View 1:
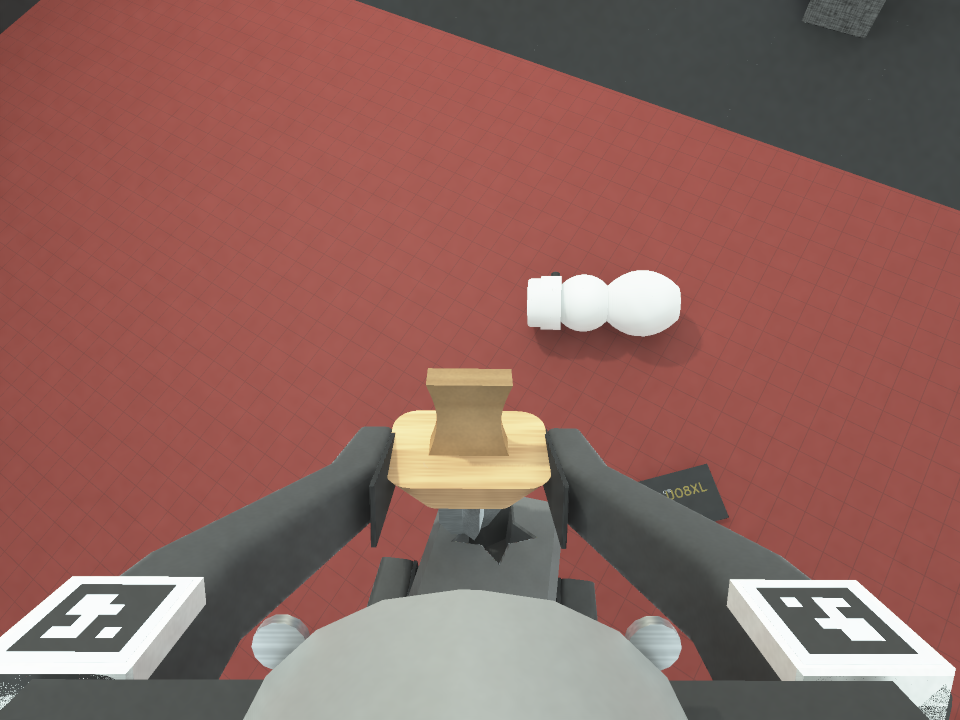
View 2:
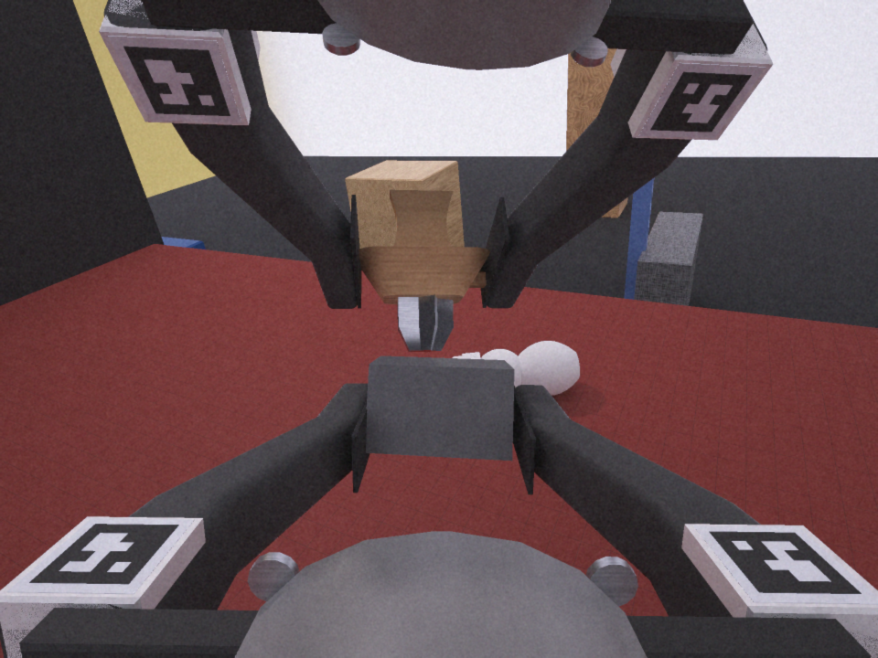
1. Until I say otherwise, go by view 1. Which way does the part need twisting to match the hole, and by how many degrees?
Clockwise, 11.4°
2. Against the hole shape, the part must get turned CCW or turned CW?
CW
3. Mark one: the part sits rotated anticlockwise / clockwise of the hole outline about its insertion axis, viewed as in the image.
anticlockwise
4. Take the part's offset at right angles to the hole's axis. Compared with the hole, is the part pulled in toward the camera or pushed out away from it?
Pulled in
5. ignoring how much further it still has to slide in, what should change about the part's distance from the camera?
make it farther
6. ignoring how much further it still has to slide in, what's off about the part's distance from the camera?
it's too close
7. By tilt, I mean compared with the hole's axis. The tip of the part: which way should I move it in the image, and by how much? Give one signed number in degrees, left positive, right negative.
3.5°
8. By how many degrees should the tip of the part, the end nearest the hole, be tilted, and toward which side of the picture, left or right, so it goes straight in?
3.5° to the left
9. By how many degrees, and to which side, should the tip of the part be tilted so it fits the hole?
3.5° to the left
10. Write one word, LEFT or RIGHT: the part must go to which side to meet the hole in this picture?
RIGHT
